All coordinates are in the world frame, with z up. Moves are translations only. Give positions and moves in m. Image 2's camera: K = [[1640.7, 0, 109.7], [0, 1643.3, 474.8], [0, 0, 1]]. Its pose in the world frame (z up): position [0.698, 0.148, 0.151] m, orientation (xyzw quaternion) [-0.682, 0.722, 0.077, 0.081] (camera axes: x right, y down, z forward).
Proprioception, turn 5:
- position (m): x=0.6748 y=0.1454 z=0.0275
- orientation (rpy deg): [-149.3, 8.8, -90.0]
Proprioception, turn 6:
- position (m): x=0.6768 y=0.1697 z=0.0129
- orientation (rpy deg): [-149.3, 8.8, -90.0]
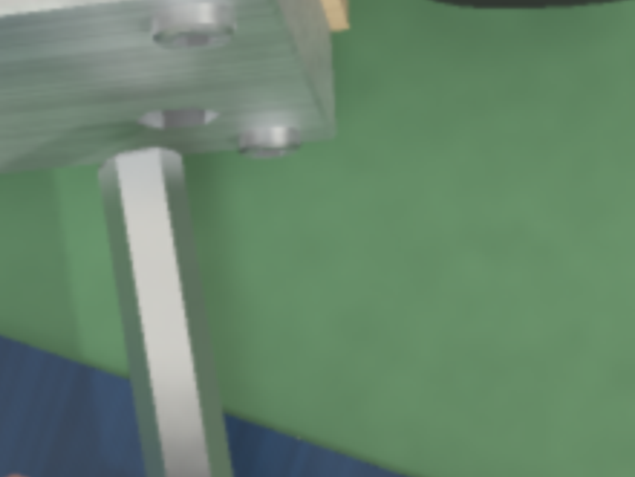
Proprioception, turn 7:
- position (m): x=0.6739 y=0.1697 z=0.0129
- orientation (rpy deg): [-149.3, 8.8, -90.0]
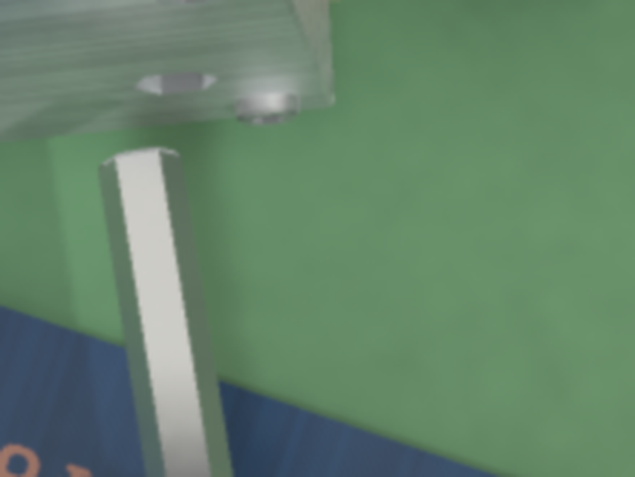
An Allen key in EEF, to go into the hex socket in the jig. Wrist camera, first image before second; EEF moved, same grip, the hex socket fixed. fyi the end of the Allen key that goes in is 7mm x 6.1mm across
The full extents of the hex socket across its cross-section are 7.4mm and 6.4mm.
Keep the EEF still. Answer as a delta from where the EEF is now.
x=0.0000 y=0.0000 z=0.0000
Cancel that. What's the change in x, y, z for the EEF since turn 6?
x=-0.0029 y=0.0000 z=0.0000
